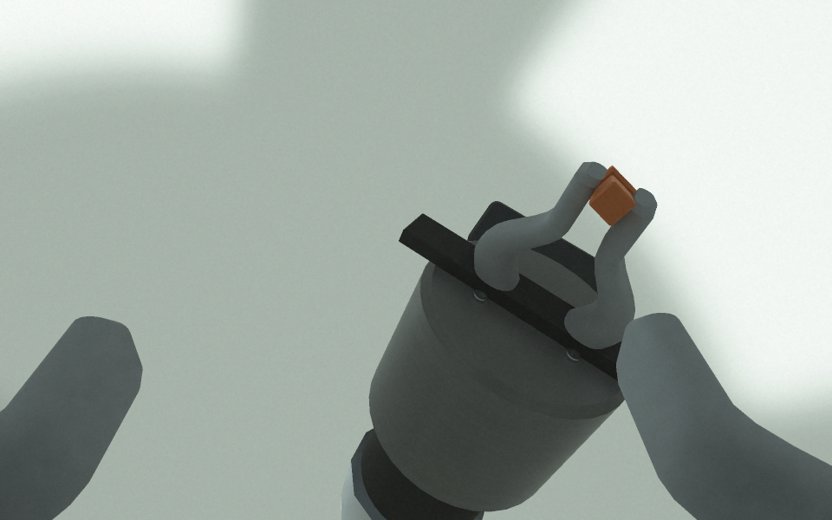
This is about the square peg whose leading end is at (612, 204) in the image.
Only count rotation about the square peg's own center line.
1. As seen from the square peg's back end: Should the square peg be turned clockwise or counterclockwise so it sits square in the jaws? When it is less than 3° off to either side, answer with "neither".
clockwise

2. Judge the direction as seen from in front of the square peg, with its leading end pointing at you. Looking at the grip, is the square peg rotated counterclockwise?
no

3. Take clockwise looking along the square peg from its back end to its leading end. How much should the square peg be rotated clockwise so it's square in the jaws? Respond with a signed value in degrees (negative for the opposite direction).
16
